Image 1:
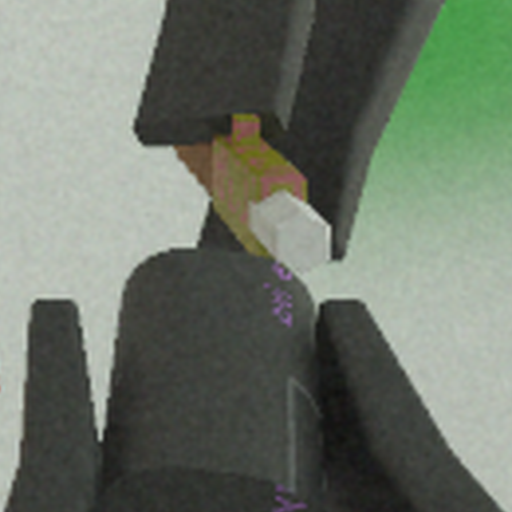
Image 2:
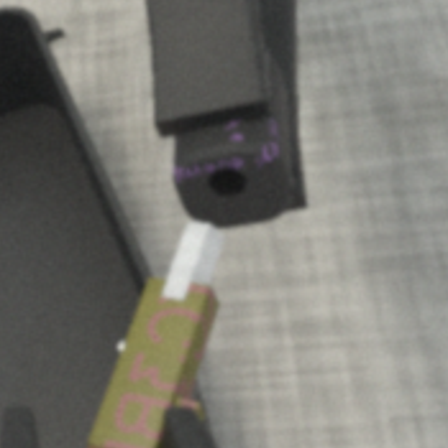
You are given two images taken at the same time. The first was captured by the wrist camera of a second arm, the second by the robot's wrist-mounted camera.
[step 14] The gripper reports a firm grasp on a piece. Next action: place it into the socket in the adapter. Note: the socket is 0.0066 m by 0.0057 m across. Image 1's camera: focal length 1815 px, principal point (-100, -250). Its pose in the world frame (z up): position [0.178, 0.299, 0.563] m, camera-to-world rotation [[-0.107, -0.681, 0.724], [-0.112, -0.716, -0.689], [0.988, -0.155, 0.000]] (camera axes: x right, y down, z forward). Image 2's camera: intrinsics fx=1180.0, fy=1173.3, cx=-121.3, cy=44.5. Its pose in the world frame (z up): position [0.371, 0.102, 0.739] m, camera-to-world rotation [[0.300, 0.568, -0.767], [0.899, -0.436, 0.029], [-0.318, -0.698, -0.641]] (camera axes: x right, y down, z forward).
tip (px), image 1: (303, 243)
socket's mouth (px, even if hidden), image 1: (239, 336)
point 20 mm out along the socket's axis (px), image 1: (242, 218)
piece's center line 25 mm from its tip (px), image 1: (253, 191)
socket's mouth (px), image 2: (227, 181)
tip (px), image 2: (204, 234)
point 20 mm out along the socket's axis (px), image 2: (227, 266)
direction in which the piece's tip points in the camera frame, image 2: [0.43, -0.71, 0.55]
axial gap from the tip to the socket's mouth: 19 mm
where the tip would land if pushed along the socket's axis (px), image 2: (206, 155)
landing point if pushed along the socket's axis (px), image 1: (307, 359)
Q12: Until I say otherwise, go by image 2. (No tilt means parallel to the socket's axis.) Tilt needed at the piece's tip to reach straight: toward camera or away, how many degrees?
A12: Away, 16°
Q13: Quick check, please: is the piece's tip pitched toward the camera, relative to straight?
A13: Yes
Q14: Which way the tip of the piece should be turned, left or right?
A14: It should be turned to the left.
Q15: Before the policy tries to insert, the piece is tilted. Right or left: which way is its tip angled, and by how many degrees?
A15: Right, 15 degrees
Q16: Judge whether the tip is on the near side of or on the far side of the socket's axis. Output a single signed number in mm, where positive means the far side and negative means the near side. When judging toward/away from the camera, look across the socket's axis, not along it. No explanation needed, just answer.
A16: -5
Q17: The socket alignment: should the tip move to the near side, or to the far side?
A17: far side
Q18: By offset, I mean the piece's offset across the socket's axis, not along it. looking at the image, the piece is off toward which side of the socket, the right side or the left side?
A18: the left side
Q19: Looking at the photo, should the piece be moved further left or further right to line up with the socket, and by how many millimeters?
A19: Further right, 3 mm
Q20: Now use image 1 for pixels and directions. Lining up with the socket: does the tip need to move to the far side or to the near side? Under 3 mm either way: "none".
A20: none
